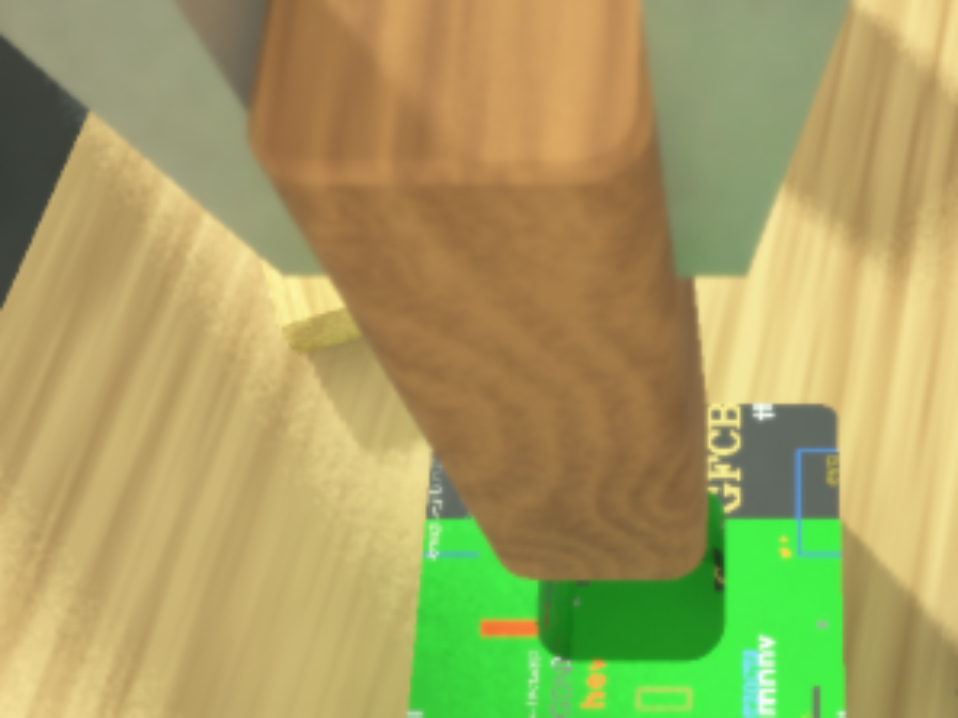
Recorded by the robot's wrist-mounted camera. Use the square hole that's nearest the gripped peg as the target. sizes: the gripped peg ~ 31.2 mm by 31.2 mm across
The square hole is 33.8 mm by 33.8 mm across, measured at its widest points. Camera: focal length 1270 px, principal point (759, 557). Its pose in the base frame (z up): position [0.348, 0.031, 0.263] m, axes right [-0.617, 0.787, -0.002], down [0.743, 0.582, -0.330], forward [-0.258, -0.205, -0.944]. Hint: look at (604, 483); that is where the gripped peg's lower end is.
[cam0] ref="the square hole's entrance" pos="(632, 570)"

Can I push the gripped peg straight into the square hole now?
Yes. It's lined up and straight, so slide it straight in.
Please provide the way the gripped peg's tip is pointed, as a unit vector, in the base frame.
[0.00, 0.00, -1.00]
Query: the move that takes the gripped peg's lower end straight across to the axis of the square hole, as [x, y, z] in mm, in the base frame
[-0.2, 0.1, 0.0]
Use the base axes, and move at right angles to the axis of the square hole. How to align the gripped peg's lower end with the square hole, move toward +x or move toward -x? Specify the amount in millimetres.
-x, 0.2 mm
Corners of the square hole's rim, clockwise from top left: (544, 484), (726, 484), (724, 661), (533, 661)
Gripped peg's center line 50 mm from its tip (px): (552, 314)
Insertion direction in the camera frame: [0.00, 0.33, 0.94]
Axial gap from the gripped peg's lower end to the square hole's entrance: 41.1 mm
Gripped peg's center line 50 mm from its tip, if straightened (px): (553, 314)
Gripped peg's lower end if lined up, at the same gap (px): (606, 483)
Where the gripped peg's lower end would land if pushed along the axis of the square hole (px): (631, 571)
